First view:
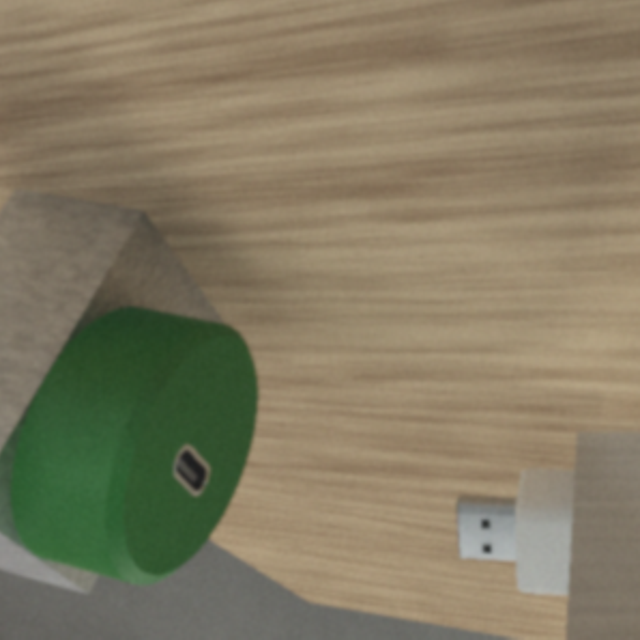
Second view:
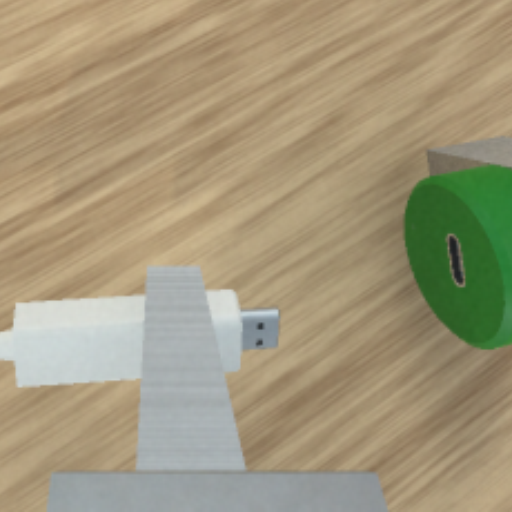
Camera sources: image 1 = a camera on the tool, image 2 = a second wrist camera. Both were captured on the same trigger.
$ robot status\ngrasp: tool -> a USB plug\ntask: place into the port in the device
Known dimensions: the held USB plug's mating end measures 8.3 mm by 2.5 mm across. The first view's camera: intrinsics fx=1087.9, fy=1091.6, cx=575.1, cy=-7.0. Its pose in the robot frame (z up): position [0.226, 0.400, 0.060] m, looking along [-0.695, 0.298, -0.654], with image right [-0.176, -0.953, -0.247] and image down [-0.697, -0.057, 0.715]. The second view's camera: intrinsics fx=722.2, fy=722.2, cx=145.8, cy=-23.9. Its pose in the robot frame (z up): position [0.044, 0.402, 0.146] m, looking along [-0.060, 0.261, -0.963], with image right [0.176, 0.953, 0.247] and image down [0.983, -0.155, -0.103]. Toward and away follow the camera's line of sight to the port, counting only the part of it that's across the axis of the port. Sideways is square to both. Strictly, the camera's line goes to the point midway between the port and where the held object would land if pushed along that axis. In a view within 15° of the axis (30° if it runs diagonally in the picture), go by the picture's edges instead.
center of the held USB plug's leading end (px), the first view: [459, 526]
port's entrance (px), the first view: [191, 470]
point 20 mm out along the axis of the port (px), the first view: [335, 505]
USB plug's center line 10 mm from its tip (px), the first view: [546, 530]
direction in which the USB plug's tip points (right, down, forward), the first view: [-1.00, -0.01, 0.07]
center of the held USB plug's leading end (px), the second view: [277, 327]
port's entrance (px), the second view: [456, 260]
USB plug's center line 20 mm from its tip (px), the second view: [161, 334]
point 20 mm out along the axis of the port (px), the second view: [360, 282]
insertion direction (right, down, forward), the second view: [0.96, -0.09, 0.26]
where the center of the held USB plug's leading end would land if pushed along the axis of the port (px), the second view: [460, 283]
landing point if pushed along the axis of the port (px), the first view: [178, 458]
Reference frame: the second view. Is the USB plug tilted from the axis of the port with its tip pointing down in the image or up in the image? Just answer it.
down
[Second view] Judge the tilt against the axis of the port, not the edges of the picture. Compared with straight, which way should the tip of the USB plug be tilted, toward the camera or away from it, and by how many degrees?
Away from the camera, 8°
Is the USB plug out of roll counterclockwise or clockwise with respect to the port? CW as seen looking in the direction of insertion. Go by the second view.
clockwise
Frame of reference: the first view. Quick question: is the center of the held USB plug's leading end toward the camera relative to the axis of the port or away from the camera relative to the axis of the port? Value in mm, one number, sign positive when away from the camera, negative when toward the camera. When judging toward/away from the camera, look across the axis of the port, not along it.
-4.1
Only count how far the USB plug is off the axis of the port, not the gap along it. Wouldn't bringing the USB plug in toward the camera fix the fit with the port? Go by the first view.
No
